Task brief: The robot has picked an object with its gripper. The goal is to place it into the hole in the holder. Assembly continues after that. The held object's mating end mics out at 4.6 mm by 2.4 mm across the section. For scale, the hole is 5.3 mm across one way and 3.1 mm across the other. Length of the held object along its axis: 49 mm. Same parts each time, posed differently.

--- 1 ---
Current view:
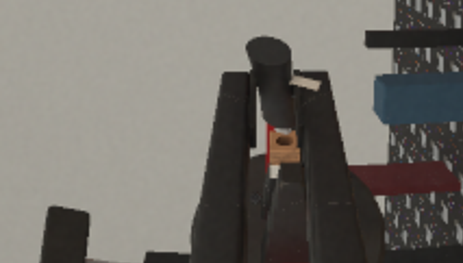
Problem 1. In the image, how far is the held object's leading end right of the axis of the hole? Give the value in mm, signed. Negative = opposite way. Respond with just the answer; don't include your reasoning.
0
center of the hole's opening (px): (284, 140)
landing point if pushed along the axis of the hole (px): (283, 146)

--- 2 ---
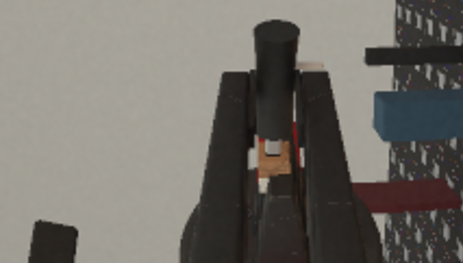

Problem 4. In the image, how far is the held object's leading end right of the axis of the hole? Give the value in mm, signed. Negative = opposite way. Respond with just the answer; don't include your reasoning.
0
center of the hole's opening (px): (273, 152)
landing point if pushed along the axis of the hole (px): (273, 157)
